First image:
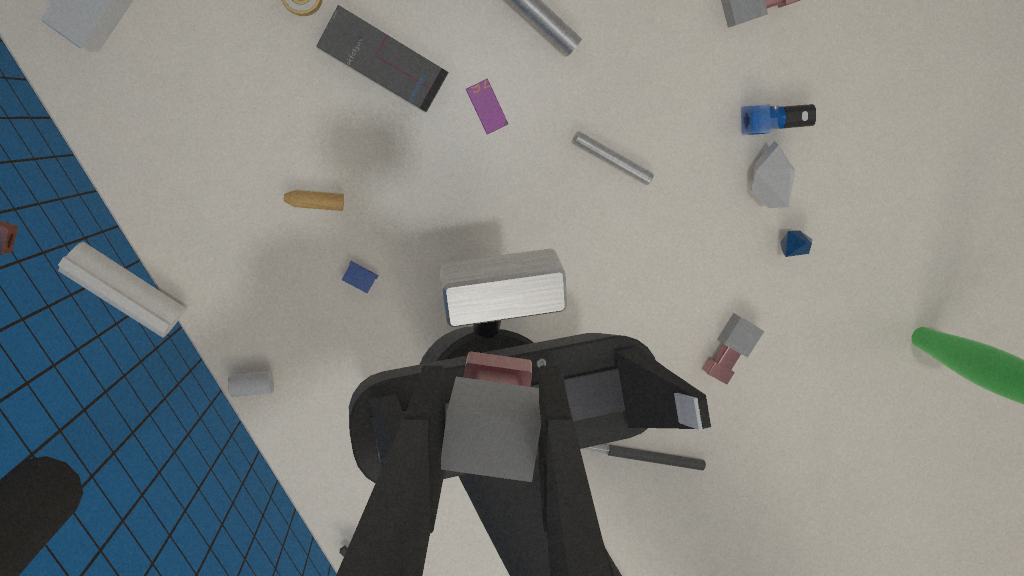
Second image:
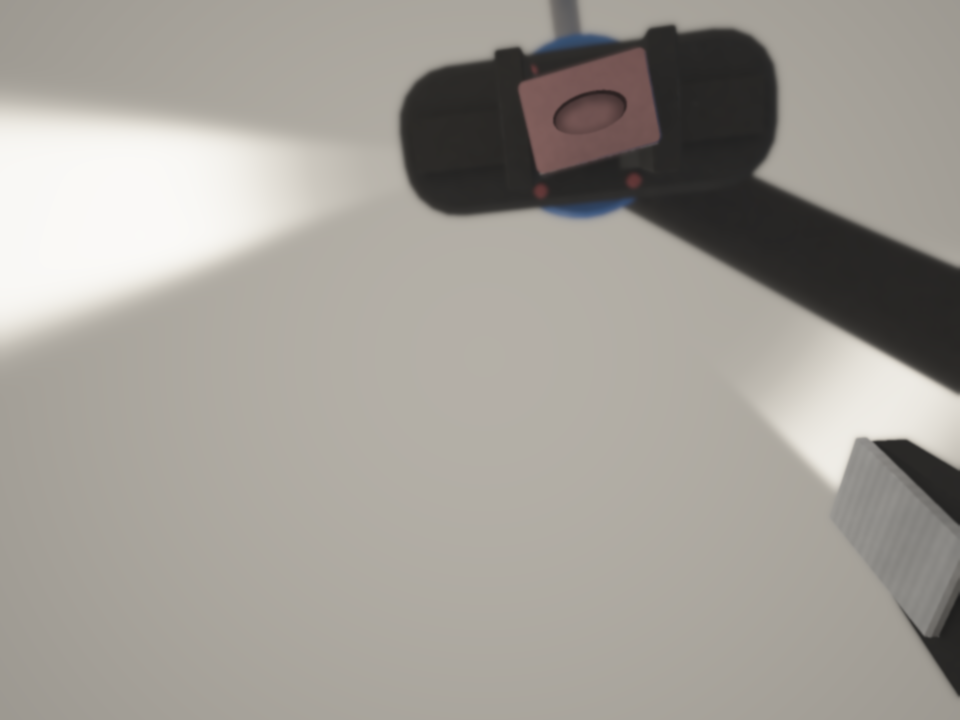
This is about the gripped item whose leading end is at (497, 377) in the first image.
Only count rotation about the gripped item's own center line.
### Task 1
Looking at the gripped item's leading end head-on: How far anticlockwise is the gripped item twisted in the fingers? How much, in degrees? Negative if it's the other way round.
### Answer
8.2
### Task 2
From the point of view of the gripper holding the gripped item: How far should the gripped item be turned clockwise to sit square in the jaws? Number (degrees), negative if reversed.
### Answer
-8.2
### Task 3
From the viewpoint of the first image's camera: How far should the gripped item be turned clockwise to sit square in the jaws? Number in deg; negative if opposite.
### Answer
-8.2
